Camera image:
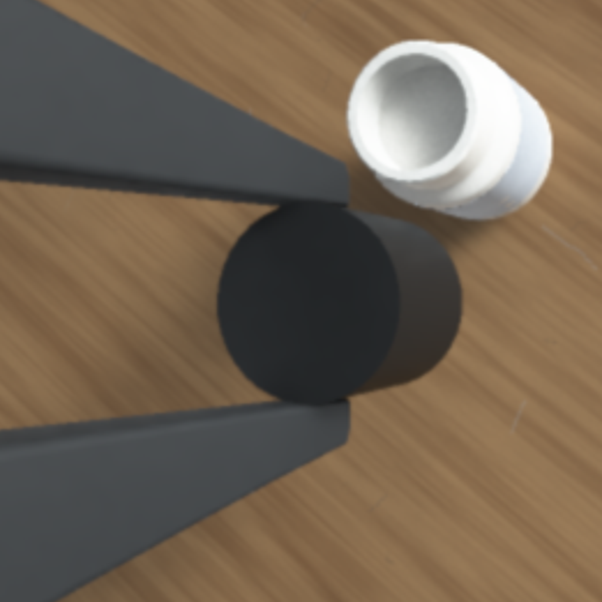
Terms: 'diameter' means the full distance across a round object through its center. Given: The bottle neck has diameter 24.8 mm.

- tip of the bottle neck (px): [411, 111]
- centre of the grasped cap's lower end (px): [383, 302]
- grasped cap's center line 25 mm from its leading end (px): [314, 303]
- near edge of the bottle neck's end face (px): [475, 126]
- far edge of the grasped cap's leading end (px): [309, 281]
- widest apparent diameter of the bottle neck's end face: 139 px
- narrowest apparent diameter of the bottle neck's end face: 126 px
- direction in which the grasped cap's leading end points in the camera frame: [0.29, 0.01, 0.96]
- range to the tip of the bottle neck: 16.6 cm
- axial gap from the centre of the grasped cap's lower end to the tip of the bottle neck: 6.3 mm
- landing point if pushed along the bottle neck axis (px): [397, 302]
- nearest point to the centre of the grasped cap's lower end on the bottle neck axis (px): [398, 104]
